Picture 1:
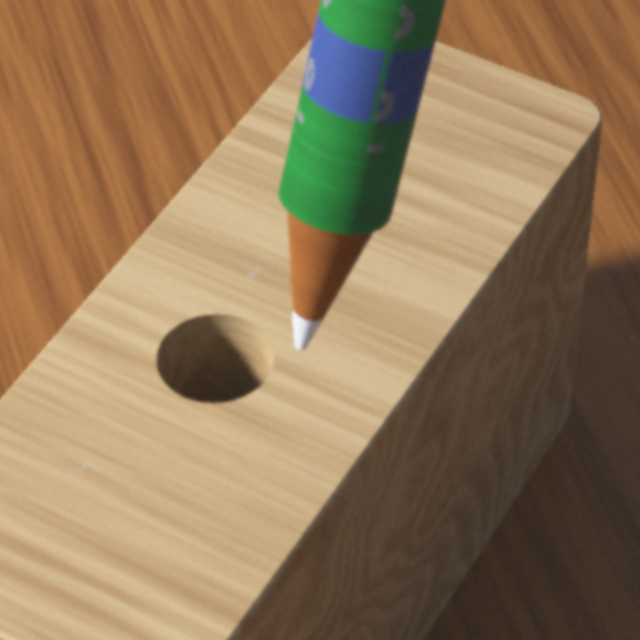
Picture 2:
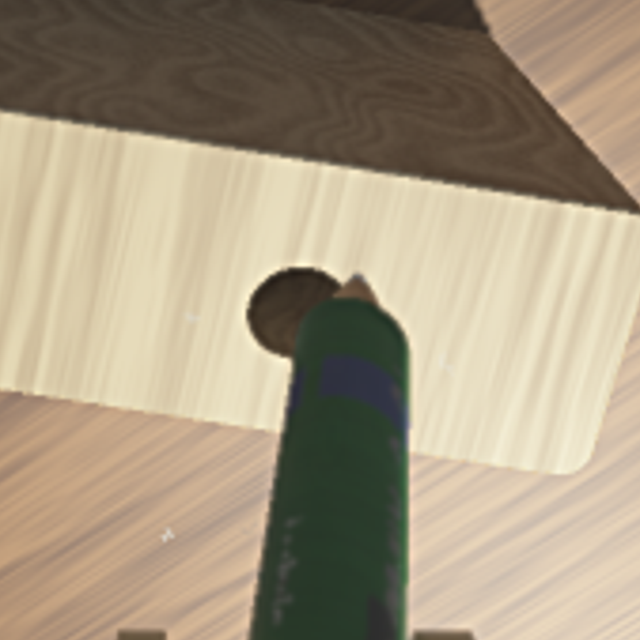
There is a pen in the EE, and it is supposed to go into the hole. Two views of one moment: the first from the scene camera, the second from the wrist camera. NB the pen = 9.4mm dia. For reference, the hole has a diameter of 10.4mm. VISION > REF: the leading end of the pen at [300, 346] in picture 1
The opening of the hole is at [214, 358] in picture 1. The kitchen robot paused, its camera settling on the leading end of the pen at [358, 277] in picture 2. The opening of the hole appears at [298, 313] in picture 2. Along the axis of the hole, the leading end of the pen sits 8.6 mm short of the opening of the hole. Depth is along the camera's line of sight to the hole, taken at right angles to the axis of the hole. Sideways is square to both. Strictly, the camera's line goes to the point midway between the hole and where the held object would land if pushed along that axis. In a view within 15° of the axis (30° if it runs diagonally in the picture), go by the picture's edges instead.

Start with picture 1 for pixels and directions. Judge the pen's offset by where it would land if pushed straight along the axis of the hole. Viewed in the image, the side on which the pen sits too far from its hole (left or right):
Right

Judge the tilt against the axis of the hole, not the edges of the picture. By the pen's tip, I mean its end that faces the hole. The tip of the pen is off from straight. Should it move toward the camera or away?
away

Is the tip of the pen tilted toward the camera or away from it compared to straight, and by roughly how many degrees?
Toward the camera, 14°

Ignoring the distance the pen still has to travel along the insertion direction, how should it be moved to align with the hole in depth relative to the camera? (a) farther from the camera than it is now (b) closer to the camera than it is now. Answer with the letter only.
a

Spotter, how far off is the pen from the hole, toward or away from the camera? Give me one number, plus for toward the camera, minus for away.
+6.5 mm
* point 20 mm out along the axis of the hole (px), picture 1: [206, 199]
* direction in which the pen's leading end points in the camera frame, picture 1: [-0.19, 0.83, 0.52]
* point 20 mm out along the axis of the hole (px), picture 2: [351, 443]
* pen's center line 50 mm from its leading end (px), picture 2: [329, 616]
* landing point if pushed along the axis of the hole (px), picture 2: [335, 228]
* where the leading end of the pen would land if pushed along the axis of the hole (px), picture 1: [301, 411]
